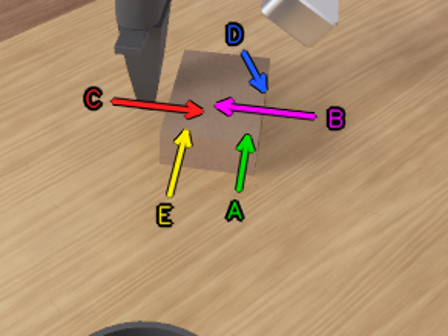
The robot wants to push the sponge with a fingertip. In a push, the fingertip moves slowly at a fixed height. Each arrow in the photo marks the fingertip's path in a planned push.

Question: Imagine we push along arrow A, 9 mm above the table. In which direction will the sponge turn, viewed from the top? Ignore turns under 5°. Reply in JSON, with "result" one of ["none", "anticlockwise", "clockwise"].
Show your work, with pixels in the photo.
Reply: The push goes from (238, 189) to (247, 137).
In the photo, it goes mostly up.
The center of mass is at (217, 108). Projected to the push's height, it's at (217, 113).
The push's line passes right of the center of mass.
Pushing up, right of the center of mass, turns it counterclockwise.
Answer: {"result": "anticlockwise"}
